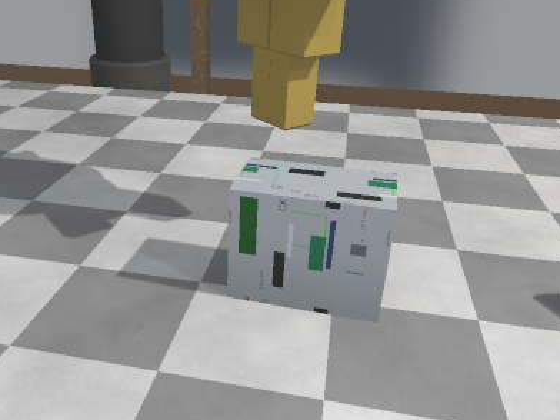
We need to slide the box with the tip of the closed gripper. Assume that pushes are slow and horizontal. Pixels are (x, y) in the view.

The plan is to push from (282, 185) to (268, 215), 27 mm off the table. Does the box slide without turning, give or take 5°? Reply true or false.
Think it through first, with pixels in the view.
In the view, it goes mostly down.
The center of mass is at (311, 236).
The push's line passes left of the center of mass.
Pushing down, left of the center of mass, turns it counterclockwise.
Answer: false
